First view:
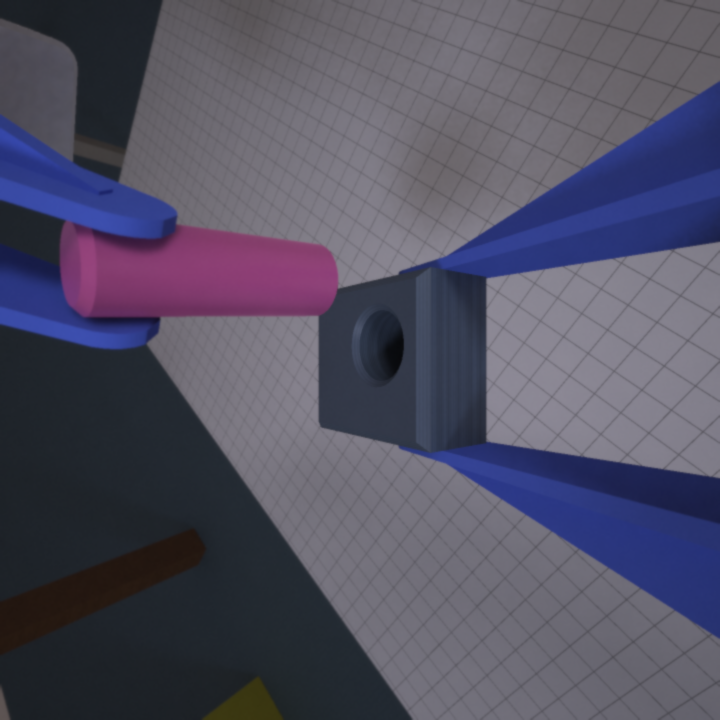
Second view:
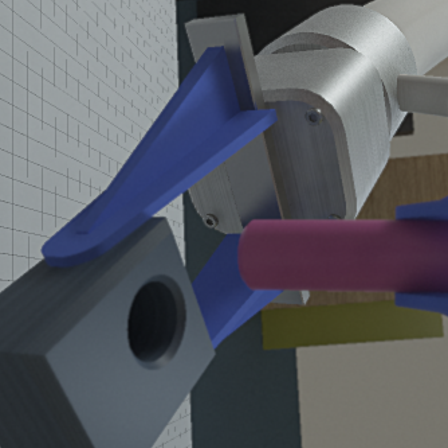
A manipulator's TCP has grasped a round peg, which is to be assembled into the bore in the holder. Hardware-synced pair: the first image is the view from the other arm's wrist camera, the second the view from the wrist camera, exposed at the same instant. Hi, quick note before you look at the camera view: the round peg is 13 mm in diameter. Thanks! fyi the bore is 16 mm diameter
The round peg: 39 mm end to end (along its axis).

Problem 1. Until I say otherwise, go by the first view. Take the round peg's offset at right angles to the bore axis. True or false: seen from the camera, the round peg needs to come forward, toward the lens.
False

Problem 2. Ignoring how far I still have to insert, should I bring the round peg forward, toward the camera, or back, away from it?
I should bring it back.

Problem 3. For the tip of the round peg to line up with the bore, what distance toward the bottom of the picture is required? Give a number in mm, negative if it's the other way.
12.1

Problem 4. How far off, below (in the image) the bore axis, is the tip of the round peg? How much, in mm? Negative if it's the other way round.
-12.1

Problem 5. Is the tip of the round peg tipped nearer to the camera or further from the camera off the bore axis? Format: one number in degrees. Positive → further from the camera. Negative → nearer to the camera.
8

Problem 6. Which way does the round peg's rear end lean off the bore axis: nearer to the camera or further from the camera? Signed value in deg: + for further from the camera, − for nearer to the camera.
-8

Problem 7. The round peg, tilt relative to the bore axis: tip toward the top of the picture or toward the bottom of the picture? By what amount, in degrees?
3 deg up
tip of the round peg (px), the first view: [319, 280]
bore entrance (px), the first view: [375, 345]
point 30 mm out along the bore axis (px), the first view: [247, 342]
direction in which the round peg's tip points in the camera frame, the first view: [0.71, -0.07, 0.70]
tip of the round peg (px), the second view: [247, 254]
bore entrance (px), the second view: [158, 321]
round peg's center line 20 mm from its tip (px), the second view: [353, 255]
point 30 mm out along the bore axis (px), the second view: [299, 331]
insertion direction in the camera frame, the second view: [-0.95, -0.01, 0.31]
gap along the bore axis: 19.1 mm
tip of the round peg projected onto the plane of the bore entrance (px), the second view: [161, 252]
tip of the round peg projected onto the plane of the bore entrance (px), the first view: [398, 290]

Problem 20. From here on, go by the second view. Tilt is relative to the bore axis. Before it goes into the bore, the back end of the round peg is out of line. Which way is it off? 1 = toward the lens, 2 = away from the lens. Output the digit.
2
